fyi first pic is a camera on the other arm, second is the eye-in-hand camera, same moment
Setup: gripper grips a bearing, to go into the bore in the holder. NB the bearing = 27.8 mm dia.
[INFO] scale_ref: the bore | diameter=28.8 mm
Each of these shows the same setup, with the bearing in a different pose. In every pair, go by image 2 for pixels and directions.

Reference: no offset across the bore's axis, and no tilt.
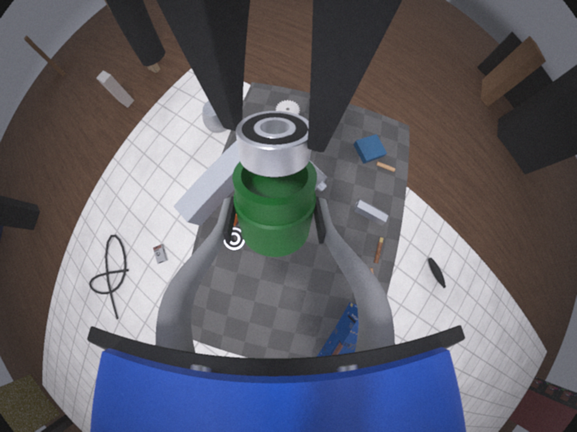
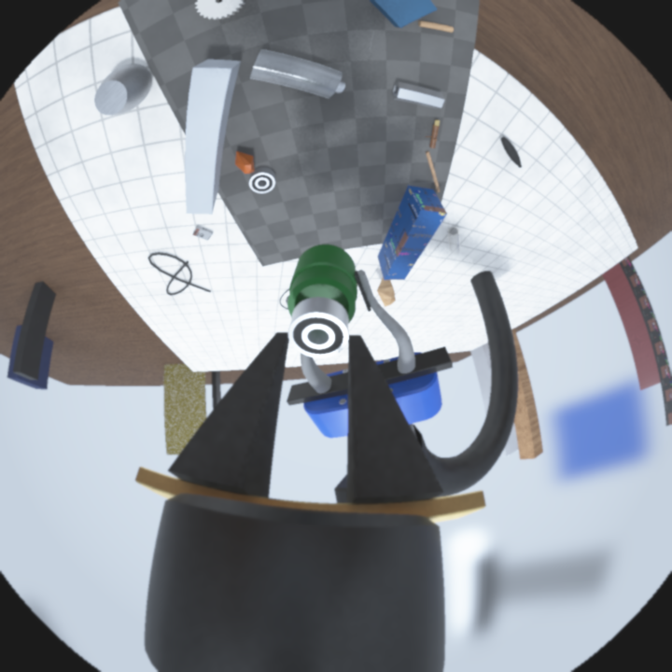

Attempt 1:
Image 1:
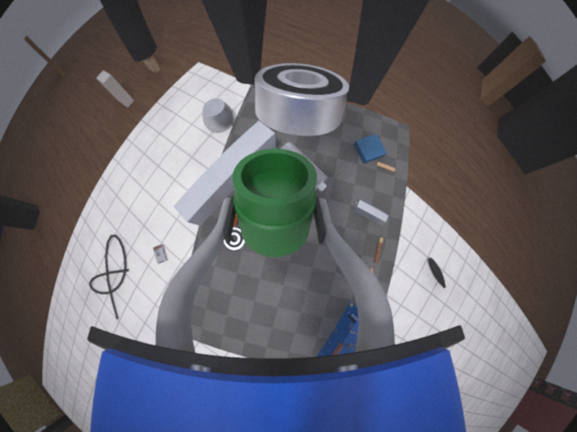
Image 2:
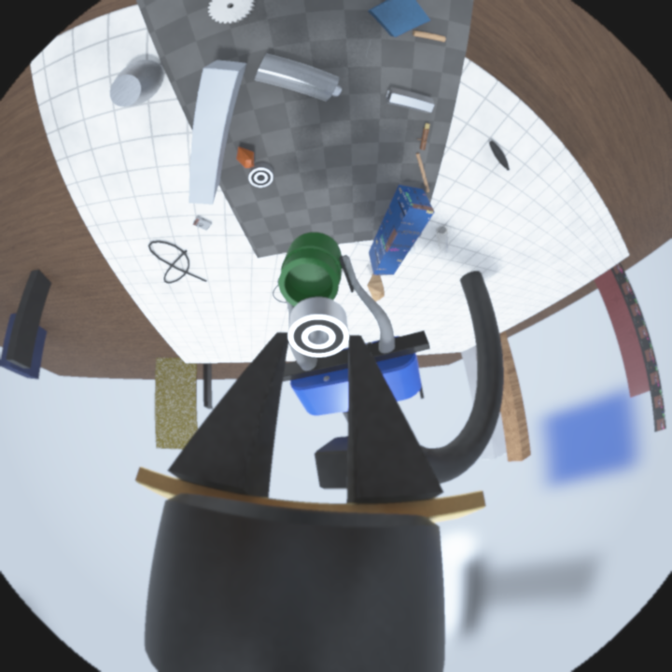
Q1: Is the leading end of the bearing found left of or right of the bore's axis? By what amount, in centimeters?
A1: right, 0.8 cm
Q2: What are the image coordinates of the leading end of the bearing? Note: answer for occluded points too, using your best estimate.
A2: (318, 319)
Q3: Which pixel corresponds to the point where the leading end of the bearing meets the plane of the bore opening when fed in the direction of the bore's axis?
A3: (322, 286)

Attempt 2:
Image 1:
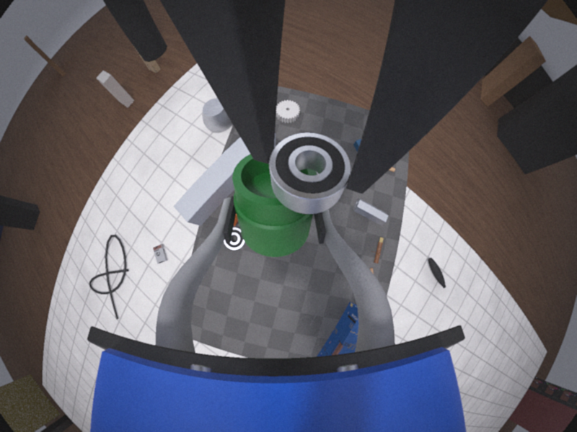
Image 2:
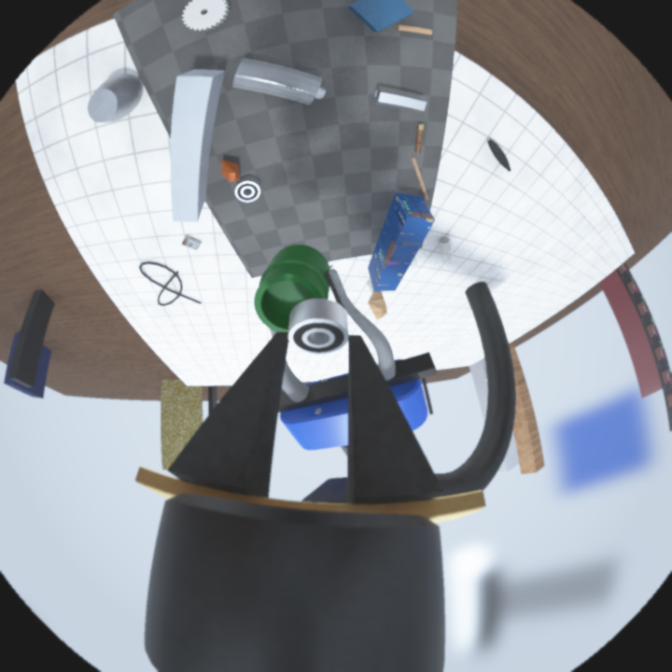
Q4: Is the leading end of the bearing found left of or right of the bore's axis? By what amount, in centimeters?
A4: right, 1.6 cm
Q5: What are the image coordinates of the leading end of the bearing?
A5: (318, 318)
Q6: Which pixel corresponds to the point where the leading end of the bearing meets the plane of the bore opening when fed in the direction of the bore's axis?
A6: (319, 313)

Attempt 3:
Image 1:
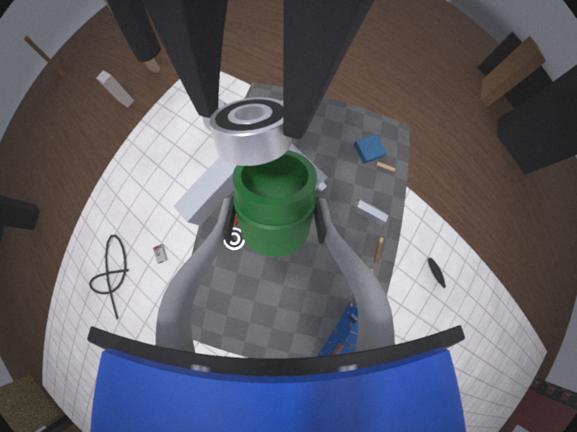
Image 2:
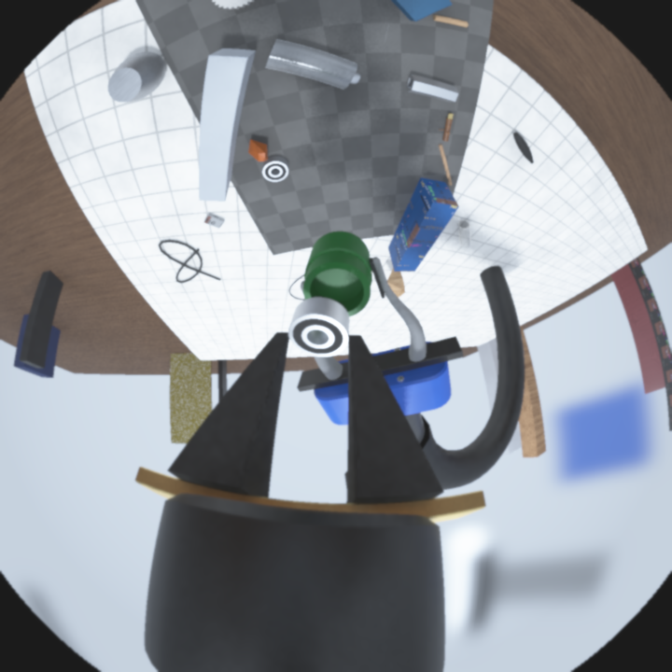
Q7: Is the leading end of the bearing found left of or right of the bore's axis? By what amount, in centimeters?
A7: left, 0.6 cm
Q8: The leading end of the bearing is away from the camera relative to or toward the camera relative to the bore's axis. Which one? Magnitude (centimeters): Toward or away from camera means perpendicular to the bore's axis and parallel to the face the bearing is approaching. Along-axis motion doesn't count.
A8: away, 0.5 cm
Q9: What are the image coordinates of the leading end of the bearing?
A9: (321, 319)
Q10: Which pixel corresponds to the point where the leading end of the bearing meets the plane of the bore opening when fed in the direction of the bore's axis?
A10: (324, 299)

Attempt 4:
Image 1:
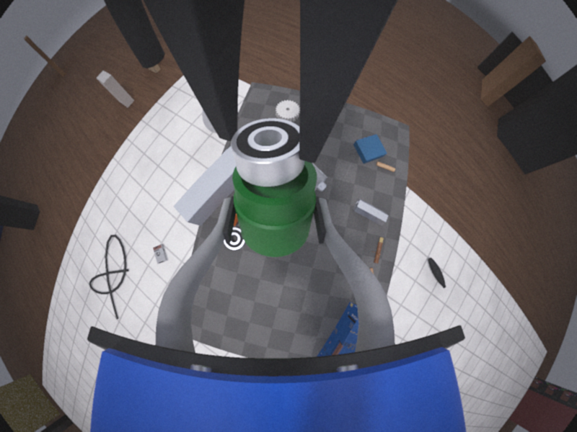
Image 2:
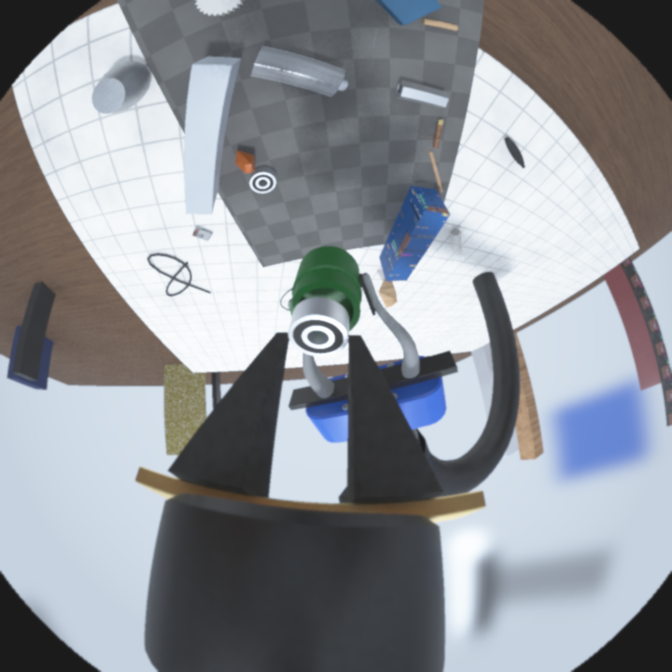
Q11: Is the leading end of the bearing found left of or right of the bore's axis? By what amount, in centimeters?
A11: left, 0.2 cm
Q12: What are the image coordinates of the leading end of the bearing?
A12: (320, 319)
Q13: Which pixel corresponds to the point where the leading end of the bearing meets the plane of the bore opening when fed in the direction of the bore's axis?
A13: (321, 312)
